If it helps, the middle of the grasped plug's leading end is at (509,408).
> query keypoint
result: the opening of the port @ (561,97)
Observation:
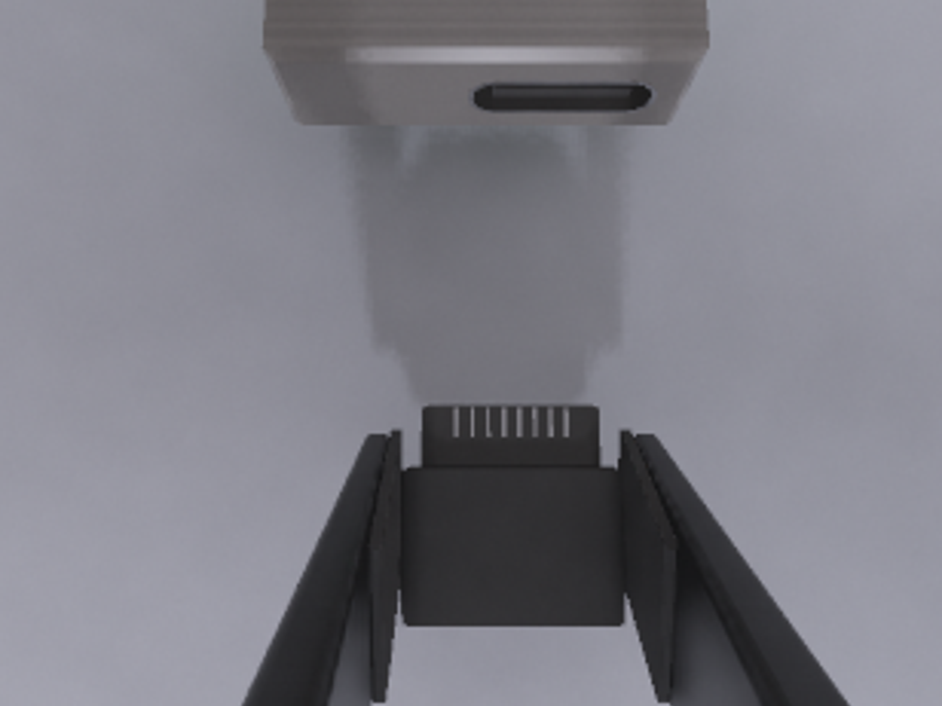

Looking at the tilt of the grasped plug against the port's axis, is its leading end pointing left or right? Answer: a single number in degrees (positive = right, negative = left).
0

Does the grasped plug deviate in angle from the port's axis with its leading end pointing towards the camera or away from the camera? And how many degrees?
0°

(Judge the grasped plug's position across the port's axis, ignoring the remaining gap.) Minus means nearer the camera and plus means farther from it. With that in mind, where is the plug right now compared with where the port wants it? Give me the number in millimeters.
+7.0 mm

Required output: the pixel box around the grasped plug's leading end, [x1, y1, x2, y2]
[421, 404, 598, 411]

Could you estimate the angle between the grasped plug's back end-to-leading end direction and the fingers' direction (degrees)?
62°

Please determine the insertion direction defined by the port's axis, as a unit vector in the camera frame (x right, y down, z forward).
[0.00, -0.96, 0.26]

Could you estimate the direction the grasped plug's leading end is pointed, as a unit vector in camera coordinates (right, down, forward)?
[0.00, -0.96, 0.26]

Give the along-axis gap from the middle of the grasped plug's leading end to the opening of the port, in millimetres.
39.8 mm

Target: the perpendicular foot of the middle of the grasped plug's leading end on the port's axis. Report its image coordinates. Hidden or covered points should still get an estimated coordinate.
(570,401)

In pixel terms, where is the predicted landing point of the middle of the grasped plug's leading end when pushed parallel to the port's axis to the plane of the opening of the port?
(506,120)
